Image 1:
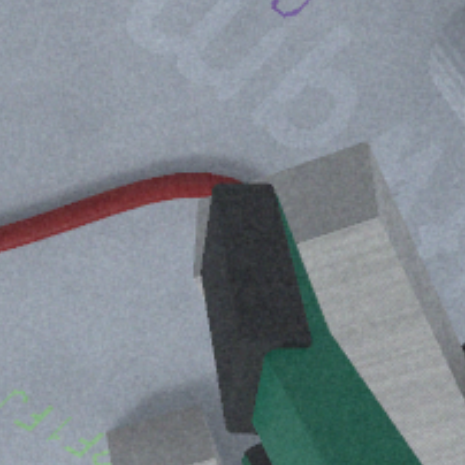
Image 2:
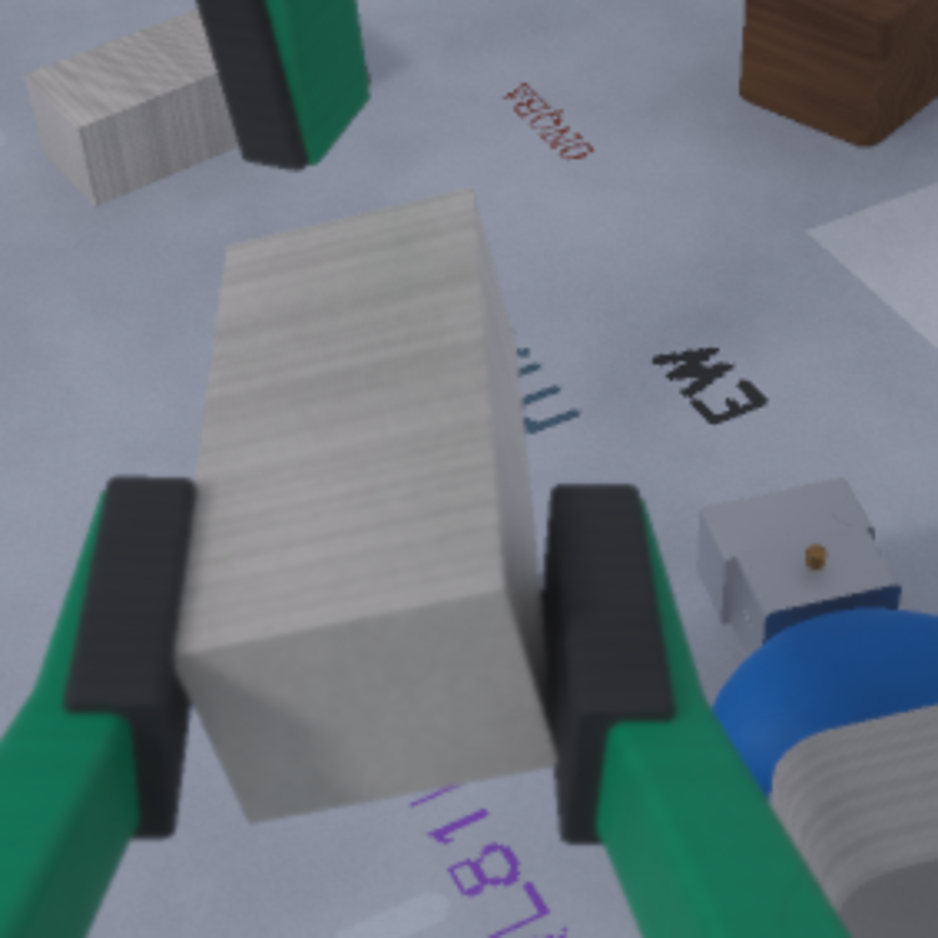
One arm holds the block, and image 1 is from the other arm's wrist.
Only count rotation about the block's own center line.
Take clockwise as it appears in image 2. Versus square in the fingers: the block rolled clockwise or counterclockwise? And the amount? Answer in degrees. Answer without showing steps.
Counterclockwise, 16°
